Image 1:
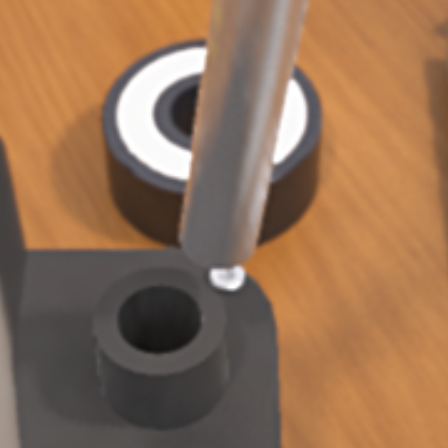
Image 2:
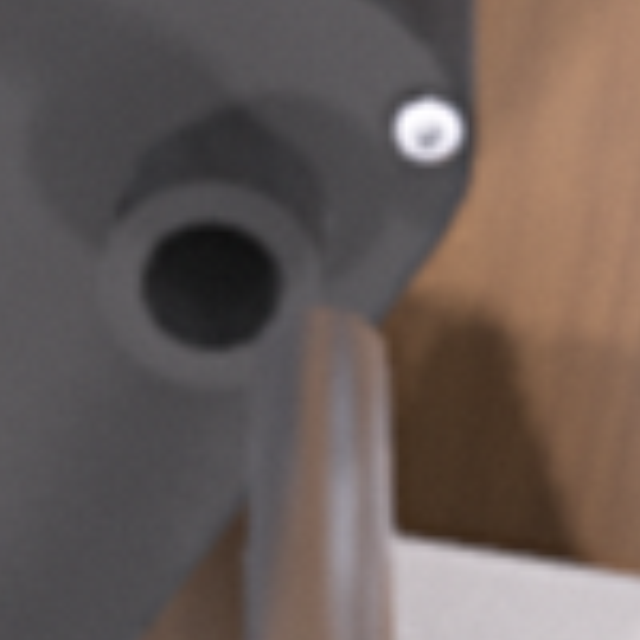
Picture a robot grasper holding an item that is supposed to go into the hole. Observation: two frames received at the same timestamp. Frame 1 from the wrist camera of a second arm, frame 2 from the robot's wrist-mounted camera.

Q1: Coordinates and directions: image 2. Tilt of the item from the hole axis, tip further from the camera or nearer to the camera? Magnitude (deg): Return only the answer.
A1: Nearer, 7°
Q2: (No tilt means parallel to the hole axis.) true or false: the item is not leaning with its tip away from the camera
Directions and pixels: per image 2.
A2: true
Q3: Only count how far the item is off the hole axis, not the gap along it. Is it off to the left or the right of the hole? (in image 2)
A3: right
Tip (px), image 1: [217, 238]
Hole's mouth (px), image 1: [159, 319]
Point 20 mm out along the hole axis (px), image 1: [150, 187]
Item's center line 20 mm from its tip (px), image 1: [240, 107]
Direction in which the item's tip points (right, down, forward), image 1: [-0.06, 0.61, 0.79]
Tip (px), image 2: [319, 361]
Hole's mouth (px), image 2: [211, 287]
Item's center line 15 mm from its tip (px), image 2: [320, 516]
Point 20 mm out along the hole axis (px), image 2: [182, 440]
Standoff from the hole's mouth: 8.7 mm
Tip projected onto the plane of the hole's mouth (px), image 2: [326, 297]
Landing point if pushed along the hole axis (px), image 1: [218, 292]
